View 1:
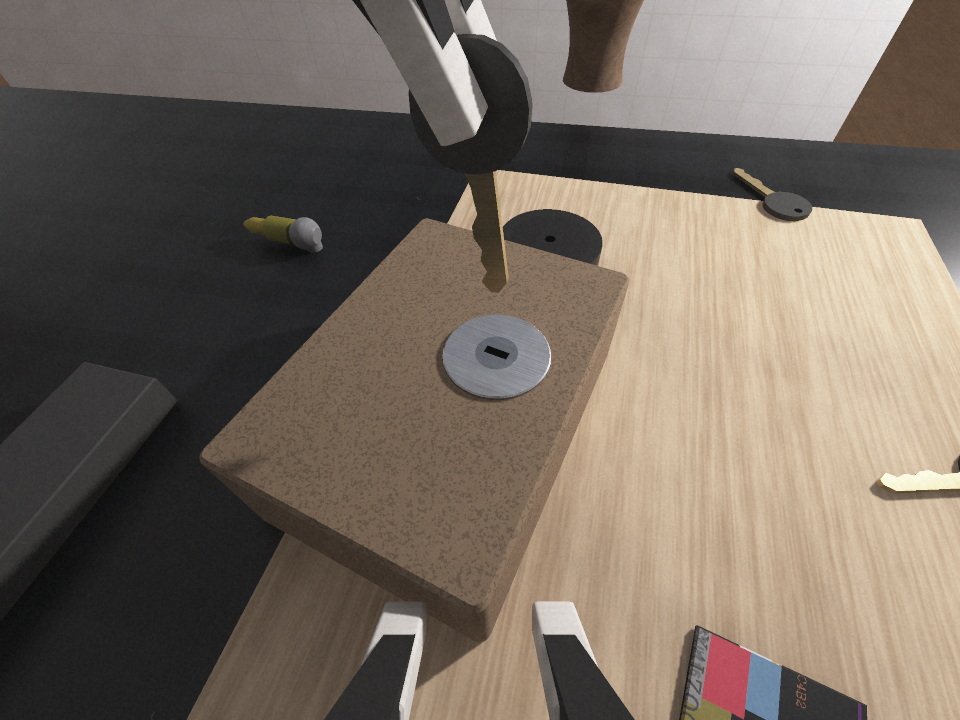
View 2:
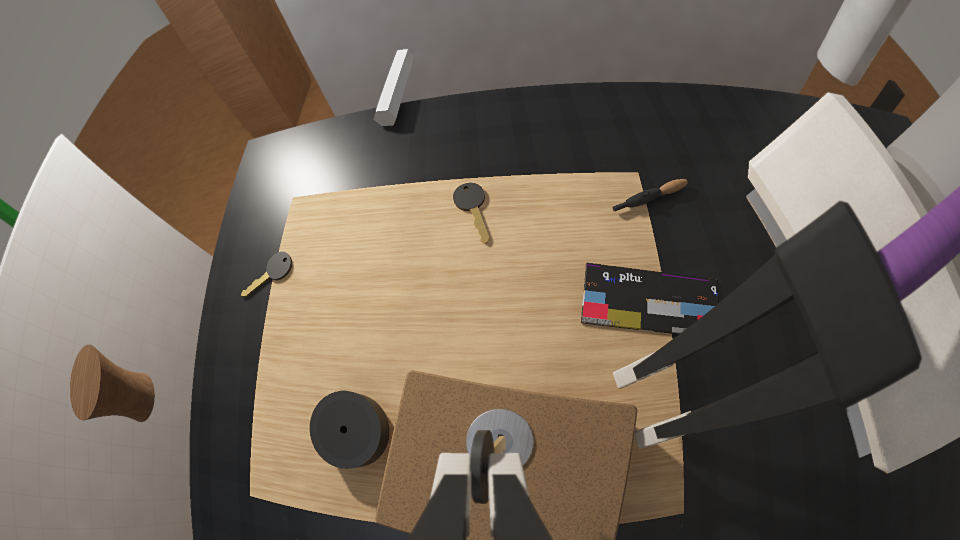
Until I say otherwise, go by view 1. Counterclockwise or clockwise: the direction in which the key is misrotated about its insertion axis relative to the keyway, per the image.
counterclockwise
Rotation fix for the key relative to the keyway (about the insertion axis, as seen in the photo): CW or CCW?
CW
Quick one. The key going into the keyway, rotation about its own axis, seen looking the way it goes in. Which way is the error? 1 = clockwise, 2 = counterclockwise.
2
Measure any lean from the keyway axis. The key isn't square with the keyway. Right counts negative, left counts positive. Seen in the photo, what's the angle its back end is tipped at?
7.0°
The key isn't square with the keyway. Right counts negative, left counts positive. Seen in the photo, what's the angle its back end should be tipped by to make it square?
-7.0°
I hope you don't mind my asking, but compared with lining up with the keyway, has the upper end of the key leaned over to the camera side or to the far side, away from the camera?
Far side
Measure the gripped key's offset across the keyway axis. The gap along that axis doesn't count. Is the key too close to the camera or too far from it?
Too close
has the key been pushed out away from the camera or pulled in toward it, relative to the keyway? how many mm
pulled in toward the camera, 3.2 mm
